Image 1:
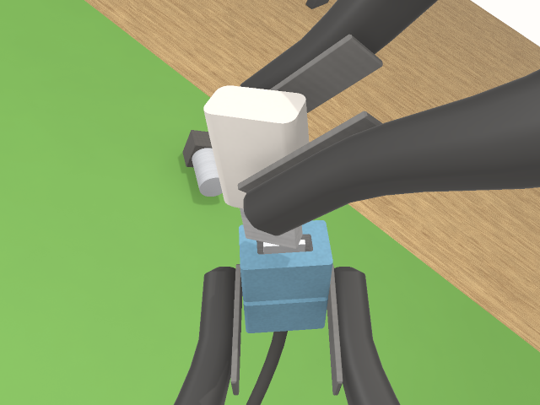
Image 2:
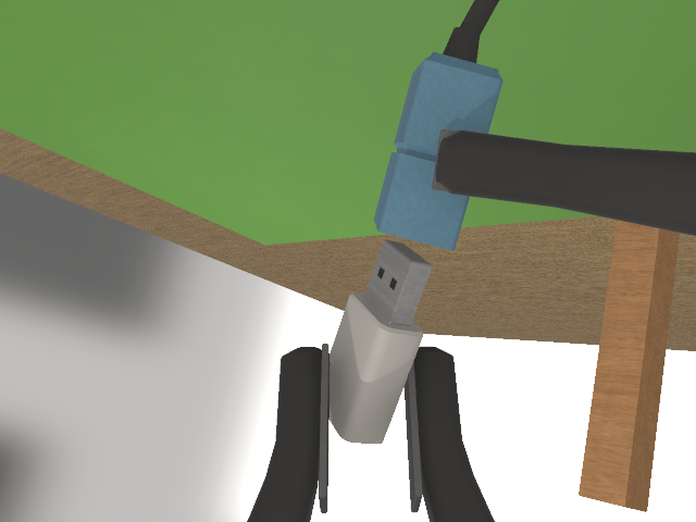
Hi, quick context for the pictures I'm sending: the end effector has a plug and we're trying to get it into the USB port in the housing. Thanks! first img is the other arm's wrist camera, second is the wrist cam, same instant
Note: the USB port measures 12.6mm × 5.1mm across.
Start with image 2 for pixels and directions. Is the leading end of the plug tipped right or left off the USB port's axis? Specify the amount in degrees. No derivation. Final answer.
4° right
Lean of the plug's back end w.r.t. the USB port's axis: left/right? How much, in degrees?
4° left
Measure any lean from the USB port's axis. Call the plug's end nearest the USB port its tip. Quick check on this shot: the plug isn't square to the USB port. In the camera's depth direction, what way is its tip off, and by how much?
Toward the camera, 5°
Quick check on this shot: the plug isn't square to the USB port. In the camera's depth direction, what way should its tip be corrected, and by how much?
Away from the camera, 5°
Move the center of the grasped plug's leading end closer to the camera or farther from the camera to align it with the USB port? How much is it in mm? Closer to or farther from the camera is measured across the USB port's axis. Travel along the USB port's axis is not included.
2.5 mm closer
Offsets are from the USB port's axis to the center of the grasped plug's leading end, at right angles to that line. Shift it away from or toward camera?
Toward
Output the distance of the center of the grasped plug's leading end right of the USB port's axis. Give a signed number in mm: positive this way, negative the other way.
0.3
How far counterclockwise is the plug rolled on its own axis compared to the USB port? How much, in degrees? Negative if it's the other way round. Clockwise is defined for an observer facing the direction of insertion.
-24
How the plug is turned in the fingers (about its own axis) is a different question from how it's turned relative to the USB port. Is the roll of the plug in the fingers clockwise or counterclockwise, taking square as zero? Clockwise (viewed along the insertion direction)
Clockwise
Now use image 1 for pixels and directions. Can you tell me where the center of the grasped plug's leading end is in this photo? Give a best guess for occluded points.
(274, 236)
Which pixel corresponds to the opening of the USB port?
(284, 244)
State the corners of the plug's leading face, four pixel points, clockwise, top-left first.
(252, 224), (303, 234), (296, 249), (245, 238)
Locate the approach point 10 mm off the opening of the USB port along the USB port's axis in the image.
(285, 214)
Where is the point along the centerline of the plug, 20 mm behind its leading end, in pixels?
(263, 168)
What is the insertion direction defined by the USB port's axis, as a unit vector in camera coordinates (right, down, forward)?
[0.01, 0.68, 0.73]
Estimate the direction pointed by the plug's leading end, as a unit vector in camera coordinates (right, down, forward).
[0.10, 0.72, 0.69]
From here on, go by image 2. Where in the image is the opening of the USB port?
(410, 233)
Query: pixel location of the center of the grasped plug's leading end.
(407, 251)
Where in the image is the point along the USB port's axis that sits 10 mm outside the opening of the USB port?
(396, 287)
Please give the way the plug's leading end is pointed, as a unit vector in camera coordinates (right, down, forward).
[0.31, -0.92, -0.24]
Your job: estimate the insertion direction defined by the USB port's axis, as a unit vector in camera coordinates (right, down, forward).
[0.25, -0.96, -0.15]
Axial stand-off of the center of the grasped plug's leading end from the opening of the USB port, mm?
3.5 mm
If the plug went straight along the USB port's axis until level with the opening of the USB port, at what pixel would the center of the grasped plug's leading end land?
(412, 232)
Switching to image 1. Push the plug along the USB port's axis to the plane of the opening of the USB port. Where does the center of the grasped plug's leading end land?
(274, 246)
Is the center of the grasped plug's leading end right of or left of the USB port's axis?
Left
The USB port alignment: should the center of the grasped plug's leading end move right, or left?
Right
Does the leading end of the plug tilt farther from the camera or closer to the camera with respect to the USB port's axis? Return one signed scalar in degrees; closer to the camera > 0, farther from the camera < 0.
3
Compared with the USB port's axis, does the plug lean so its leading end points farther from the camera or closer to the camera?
Closer
